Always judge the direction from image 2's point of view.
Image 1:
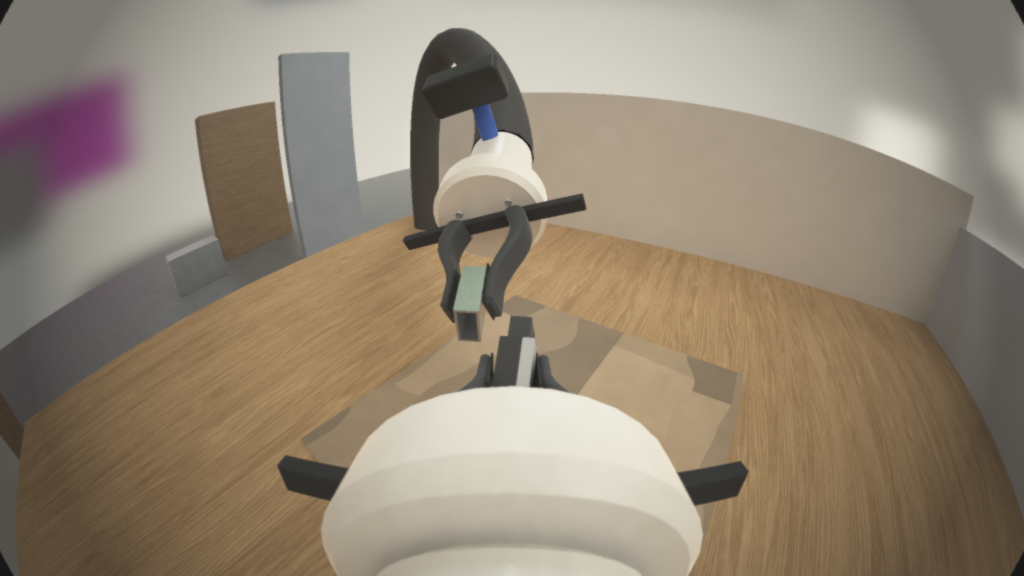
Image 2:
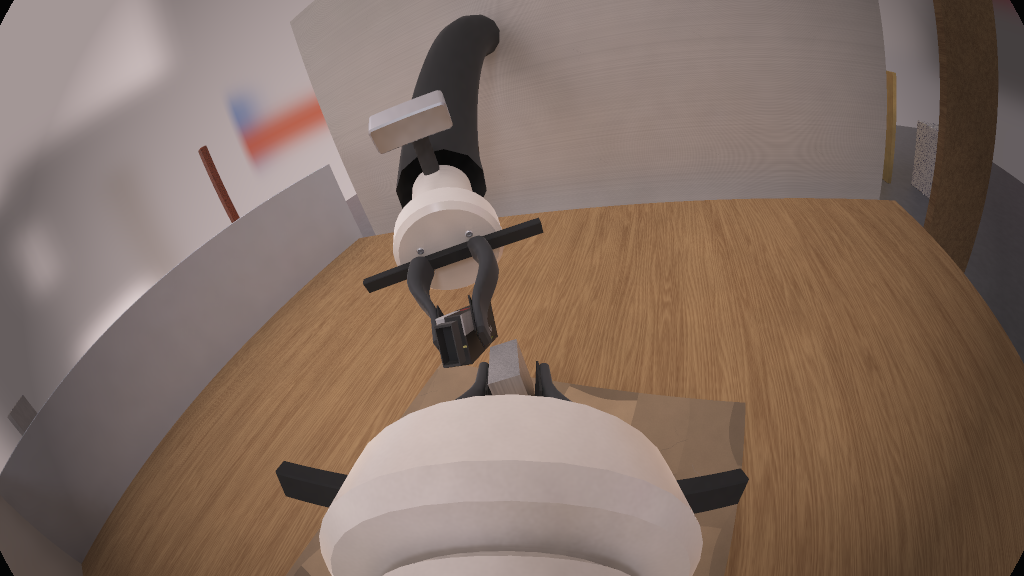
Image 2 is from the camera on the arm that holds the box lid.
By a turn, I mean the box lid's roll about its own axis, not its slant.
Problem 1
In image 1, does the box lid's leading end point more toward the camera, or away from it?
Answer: Toward
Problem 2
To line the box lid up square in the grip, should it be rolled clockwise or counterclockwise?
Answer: Clockwise
